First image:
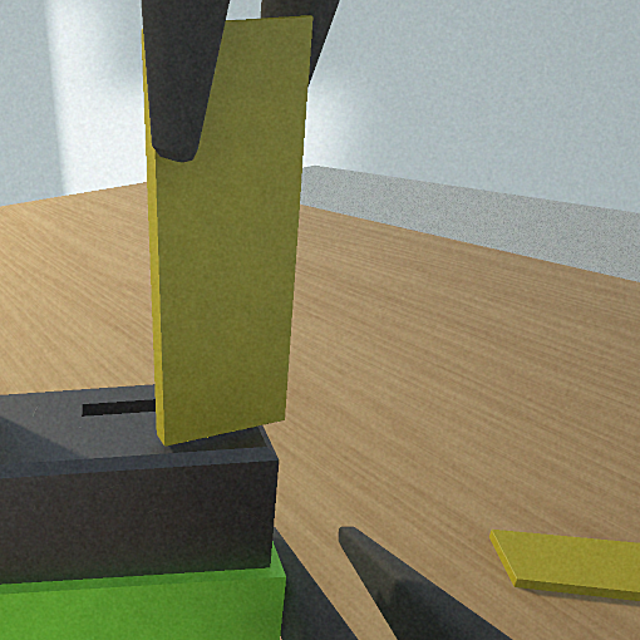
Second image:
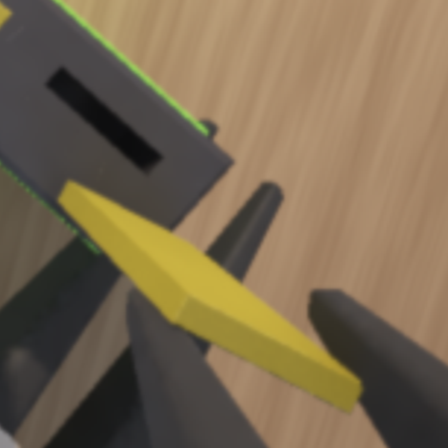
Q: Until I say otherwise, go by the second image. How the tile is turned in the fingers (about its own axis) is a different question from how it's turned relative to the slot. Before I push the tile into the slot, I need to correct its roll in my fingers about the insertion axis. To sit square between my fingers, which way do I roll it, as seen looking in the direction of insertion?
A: Counterclockwise
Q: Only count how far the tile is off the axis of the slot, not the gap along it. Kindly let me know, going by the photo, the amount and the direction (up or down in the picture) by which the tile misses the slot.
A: Down, 16 mm
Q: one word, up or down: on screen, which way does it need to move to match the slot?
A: up
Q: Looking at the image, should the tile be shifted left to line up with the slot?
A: Yes
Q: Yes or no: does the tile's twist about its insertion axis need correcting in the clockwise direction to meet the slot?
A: Yes
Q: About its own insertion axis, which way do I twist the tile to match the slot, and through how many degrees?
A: Clockwise, through 14 degrees.
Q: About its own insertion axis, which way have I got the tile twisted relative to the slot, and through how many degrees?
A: Counterclockwise, through 14 degrees.
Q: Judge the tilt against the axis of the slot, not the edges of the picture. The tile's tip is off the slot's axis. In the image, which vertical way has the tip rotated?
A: Down
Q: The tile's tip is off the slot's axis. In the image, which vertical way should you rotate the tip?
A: Up
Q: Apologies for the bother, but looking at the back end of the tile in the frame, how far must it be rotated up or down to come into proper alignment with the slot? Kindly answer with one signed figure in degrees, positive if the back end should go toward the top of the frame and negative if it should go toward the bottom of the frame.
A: -2°
